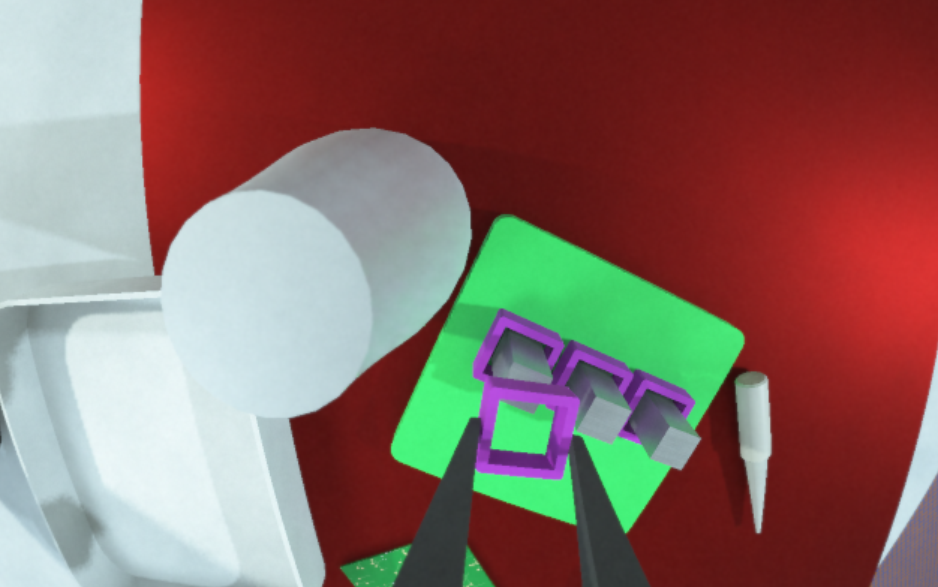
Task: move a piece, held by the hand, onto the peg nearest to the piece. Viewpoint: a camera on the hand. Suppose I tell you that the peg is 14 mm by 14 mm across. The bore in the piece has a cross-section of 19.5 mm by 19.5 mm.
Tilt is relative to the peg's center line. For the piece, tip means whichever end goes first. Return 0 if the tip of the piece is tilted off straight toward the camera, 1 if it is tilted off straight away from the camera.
1
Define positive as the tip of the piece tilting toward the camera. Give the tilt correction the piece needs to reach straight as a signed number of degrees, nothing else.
5.4
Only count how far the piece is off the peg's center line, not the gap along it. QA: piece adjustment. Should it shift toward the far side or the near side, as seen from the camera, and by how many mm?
Near side, 4.0 mm
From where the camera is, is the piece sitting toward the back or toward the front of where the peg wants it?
back
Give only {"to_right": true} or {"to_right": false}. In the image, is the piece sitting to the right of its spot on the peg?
{"to_right": false}
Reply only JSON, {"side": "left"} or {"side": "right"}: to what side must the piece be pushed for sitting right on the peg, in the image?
{"side": "right"}
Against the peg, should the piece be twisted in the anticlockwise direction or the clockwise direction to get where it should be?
clockwise
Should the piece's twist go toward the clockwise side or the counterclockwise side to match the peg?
clockwise
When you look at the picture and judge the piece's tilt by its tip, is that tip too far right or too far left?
The tip is too far left.
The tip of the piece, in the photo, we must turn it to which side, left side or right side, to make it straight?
right
